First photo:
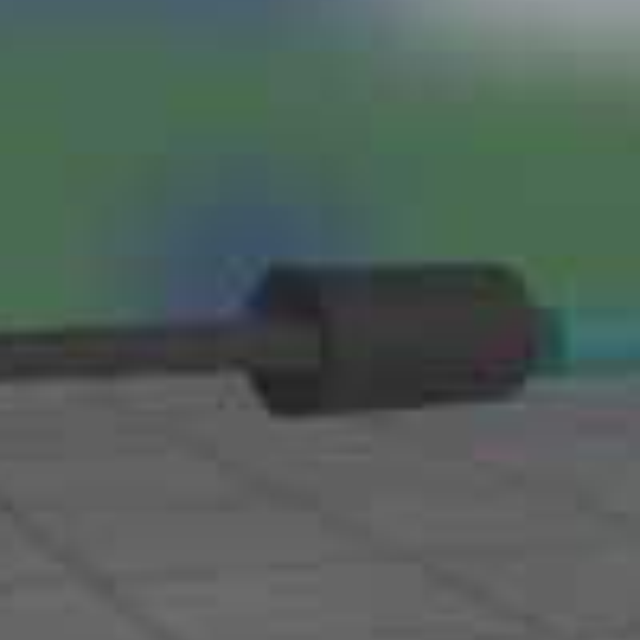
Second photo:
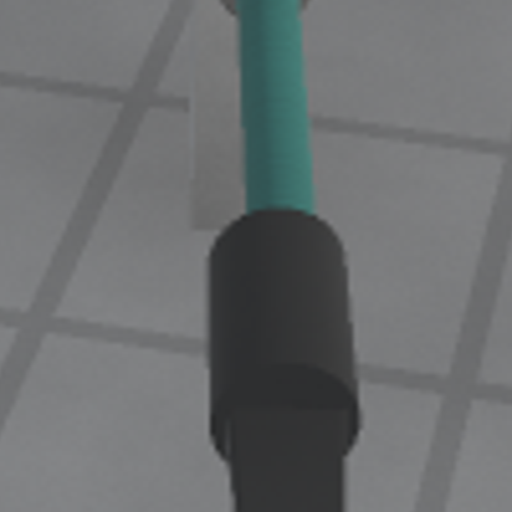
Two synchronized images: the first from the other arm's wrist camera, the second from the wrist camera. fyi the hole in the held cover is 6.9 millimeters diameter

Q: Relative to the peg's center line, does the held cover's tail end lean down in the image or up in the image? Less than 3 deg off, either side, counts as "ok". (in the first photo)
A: ok
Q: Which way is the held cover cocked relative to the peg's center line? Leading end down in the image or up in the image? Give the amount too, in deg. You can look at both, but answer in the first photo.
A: 0 deg
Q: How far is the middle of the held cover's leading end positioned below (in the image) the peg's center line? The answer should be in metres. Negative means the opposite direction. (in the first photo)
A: -0.0011
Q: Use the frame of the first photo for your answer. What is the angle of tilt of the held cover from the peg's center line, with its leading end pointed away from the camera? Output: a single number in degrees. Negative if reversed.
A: 0
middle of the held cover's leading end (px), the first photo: (493, 332)
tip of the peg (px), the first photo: (541, 343)
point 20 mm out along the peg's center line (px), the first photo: (362, 352)
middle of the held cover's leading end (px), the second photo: (276, 266)
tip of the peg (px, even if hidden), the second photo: (282, 243)
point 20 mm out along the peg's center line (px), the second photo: (290, 382)
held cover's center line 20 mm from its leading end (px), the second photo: (284, 409)
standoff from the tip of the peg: 0.0051 m
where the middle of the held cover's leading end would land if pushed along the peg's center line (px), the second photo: (274, 233)
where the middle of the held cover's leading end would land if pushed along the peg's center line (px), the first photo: (536, 330)
